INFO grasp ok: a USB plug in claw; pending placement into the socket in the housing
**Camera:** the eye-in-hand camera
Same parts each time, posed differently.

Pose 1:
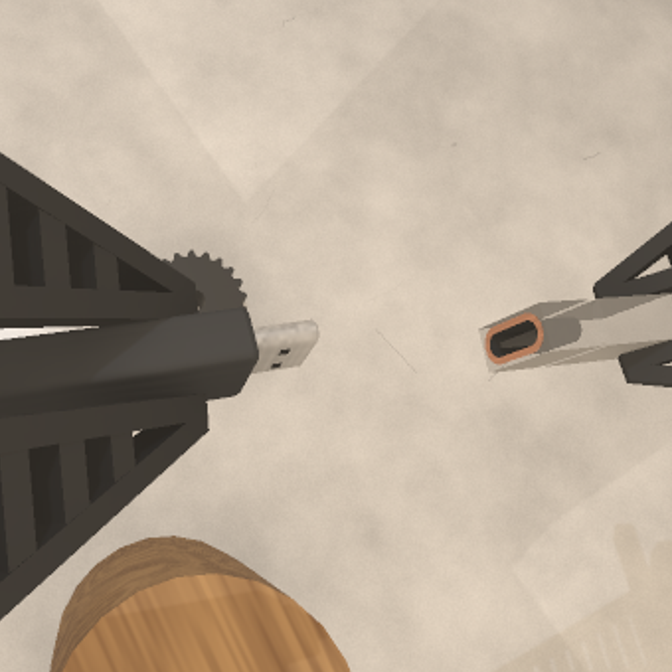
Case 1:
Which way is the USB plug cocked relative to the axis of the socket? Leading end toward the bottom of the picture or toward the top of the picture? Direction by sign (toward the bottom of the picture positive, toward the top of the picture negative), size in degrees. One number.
-4
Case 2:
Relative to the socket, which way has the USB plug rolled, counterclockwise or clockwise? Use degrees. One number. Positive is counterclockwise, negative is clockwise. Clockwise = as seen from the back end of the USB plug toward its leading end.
10
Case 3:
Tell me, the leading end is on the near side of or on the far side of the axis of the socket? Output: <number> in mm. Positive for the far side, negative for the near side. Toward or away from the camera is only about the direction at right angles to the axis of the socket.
-6.4
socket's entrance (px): x=512, y=339

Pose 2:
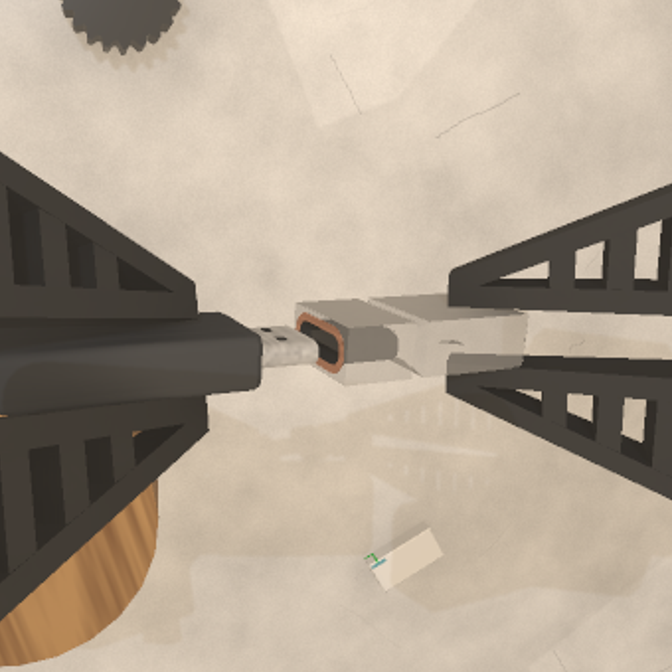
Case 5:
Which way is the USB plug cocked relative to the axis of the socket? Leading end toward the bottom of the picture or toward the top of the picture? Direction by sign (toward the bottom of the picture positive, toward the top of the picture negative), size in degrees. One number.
0
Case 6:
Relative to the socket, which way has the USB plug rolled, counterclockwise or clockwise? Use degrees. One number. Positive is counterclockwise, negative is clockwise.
0
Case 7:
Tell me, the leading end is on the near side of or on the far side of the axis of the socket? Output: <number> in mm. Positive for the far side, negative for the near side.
0.1
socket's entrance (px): x=318, y=342

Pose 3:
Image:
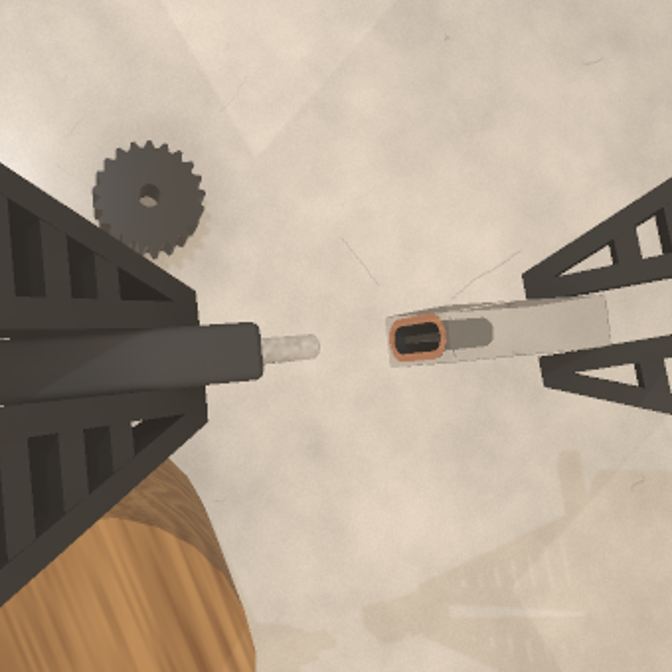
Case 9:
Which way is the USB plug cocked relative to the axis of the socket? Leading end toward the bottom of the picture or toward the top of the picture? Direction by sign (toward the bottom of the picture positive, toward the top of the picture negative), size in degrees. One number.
0
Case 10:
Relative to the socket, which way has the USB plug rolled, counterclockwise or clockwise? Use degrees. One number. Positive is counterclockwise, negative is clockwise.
0
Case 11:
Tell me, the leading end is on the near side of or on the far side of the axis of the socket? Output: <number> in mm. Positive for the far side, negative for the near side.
0.0
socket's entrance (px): x=416, y=338
